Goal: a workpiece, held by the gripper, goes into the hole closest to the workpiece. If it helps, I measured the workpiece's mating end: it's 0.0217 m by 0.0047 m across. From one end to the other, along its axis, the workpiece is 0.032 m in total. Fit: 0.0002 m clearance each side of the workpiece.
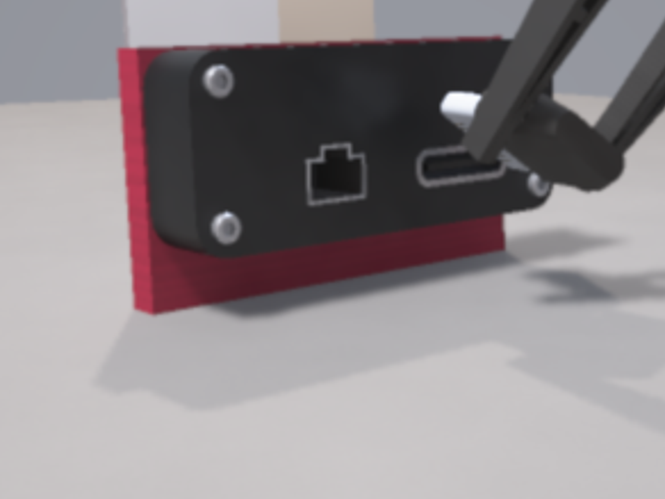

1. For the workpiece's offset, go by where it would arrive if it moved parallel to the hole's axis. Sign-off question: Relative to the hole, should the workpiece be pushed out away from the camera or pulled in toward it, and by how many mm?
Out away from the camera, 5 mm

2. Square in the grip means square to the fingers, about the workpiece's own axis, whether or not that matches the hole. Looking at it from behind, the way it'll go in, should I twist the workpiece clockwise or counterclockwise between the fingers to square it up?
counterclockwise

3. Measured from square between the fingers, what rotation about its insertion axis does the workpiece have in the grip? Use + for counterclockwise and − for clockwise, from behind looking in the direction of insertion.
-19°

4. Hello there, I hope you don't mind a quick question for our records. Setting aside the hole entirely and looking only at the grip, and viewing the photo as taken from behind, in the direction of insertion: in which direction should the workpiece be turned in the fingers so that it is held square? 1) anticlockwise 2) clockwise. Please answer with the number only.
1

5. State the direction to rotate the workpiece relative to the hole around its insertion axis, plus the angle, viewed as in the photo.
counterclockwise, 36°

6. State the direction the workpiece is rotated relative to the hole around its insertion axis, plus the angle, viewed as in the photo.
clockwise, 36°

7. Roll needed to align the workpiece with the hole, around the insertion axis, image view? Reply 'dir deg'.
ccw 36

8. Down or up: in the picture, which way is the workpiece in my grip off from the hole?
up

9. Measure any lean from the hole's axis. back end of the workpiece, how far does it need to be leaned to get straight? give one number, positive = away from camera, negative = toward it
+8°

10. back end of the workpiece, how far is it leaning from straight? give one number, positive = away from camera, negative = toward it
-8°

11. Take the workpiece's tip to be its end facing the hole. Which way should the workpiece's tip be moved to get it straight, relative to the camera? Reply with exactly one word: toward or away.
toward

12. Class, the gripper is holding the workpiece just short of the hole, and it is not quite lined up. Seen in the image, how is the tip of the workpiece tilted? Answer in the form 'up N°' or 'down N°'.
up 3°

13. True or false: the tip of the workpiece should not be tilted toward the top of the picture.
True
